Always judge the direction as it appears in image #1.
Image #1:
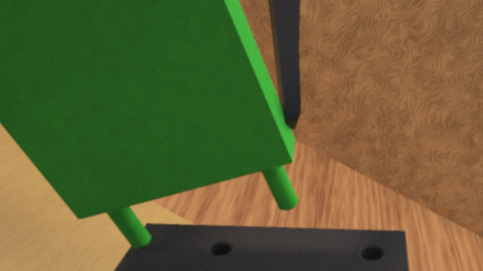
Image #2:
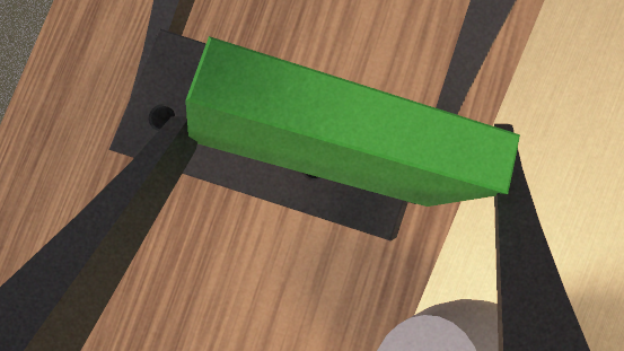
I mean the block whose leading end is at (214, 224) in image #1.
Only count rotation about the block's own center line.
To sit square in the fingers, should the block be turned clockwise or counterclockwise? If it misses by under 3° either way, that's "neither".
Counterclockwise
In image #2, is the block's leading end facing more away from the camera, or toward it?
Away
